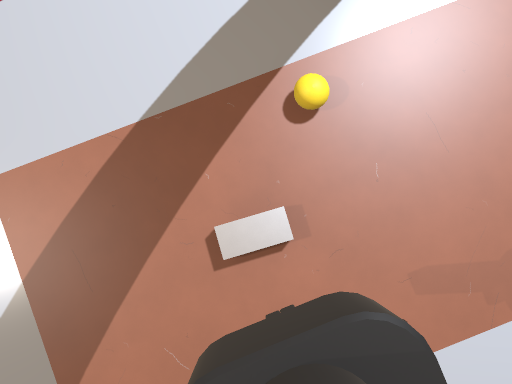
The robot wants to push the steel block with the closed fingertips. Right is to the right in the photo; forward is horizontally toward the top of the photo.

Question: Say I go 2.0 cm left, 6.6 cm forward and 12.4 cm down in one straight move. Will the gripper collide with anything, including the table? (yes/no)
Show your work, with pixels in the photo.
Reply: Path of the gripper's tip: (284, 324) to (254, 220)
Height above the table: 13.8 cm to 1.4 cm
After 13.4 cm, a finger hits the steel block at (260, 233).
Answer: yes
